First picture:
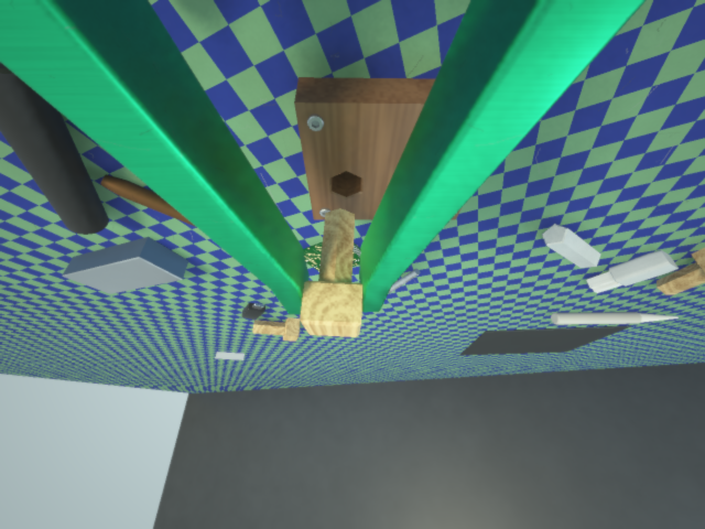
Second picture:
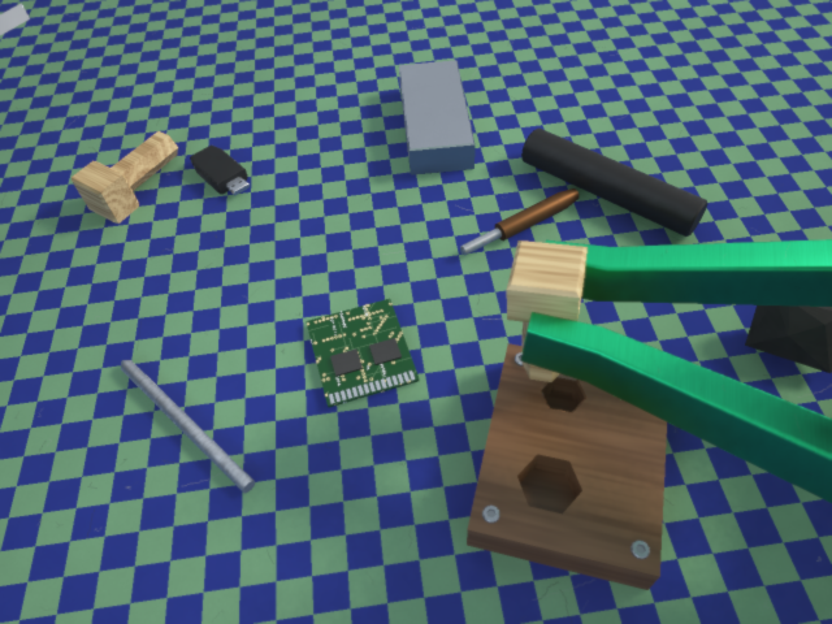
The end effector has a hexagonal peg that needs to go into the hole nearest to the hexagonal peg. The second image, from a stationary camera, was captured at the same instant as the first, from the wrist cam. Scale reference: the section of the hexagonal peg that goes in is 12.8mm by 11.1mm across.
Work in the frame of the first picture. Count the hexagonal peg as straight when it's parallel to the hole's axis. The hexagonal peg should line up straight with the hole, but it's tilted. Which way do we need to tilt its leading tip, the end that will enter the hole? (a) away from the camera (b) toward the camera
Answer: a
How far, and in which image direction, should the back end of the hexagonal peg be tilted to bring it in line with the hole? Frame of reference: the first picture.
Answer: 3° to the right
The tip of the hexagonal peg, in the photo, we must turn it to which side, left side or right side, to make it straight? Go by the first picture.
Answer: left
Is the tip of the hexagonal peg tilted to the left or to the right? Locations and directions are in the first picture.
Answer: The tip is tilted to the right.
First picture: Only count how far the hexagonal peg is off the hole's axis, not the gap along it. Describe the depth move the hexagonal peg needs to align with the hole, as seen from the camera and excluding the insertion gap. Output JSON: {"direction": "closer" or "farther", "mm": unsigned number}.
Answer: {"direction": "closer", "mm": 7.5}
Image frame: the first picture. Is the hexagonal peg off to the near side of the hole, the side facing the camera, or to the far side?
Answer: far
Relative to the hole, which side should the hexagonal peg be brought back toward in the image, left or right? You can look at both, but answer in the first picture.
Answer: Right
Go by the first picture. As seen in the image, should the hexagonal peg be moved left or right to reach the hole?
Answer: Right
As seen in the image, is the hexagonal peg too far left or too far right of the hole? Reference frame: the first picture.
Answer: Too far left
